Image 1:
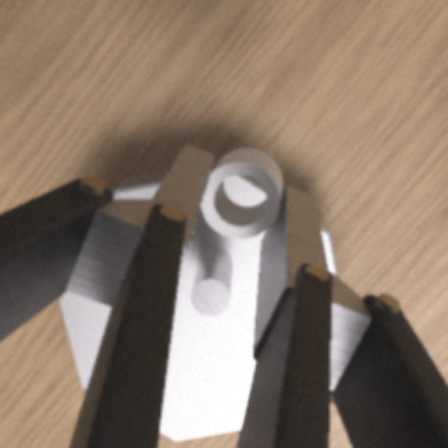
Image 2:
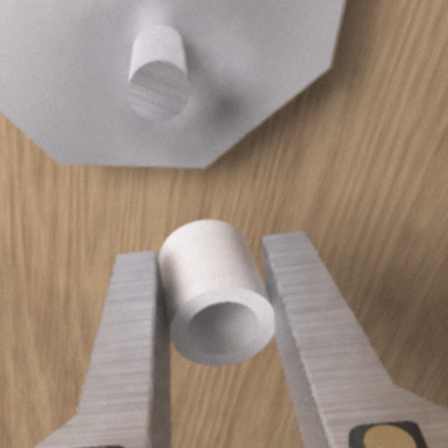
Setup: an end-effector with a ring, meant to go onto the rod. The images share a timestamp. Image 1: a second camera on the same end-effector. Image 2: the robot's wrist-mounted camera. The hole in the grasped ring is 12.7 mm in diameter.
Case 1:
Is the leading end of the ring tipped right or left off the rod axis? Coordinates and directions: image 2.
left
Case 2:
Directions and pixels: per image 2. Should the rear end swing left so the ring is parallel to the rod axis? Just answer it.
yes
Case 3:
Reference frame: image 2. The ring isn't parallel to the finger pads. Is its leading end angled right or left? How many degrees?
left, 5°
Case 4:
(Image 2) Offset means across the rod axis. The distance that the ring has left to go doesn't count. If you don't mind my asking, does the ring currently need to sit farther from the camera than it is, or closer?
closer
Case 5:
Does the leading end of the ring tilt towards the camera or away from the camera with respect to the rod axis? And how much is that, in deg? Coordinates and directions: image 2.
towards, 1°
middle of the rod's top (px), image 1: (210, 298)
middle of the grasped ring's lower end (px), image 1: (247, 183)
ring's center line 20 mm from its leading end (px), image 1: (240, 199)
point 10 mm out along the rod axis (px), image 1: (208, 313)
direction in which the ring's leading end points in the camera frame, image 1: [0.01, -0.18, 0.98]
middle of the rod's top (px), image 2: (158, 91)
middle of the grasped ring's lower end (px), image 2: (204, 257)
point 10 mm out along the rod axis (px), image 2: (158, 112)
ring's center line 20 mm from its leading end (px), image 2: (221, 324)
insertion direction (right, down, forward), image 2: [0.04, -0.56, 0.83]
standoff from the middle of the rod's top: 3.4 mm
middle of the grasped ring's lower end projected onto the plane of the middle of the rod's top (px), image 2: (203, 247)
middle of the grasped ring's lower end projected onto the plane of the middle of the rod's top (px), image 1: (247, 179)
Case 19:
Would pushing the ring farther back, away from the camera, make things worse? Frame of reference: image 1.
No
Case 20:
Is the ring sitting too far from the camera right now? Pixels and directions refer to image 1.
No
